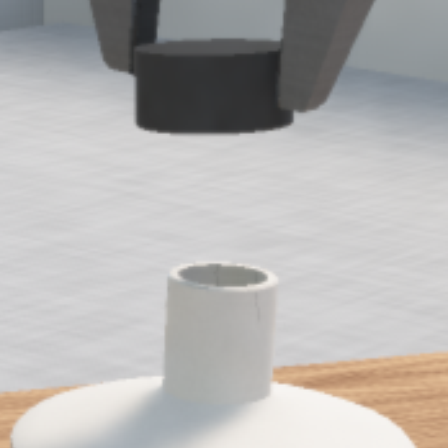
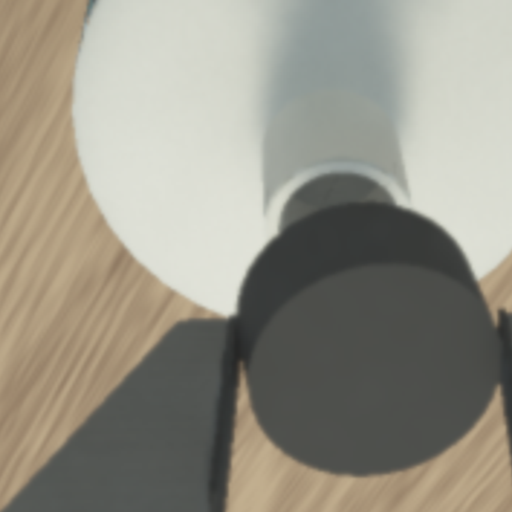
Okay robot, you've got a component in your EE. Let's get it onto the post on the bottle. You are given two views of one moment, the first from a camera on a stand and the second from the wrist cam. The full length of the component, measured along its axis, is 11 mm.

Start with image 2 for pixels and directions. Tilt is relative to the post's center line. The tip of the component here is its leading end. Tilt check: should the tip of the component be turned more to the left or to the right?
right

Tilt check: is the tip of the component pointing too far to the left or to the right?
left

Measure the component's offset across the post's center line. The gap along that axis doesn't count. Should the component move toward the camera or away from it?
away
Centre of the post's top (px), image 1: (223, 275)
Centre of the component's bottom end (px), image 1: (214, 124)
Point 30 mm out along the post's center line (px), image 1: (233, 77)
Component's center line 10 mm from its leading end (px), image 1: (213, 55)
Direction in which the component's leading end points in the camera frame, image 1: [0.02, 0.97, 0.22]
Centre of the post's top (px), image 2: (340, 227)
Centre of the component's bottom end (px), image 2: (356, 307)
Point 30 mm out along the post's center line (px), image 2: (360, 385)
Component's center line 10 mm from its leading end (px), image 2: (374, 367)
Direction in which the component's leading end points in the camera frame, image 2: [-0.16, -0.59, 0.79]
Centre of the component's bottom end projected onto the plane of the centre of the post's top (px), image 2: (340, 190)
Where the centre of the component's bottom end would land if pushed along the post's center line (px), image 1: (206, 280)

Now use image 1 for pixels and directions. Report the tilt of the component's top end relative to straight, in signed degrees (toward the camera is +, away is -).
-3.0°

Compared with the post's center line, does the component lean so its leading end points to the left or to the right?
Right

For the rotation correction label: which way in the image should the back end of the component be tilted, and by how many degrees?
Right, 4.0°
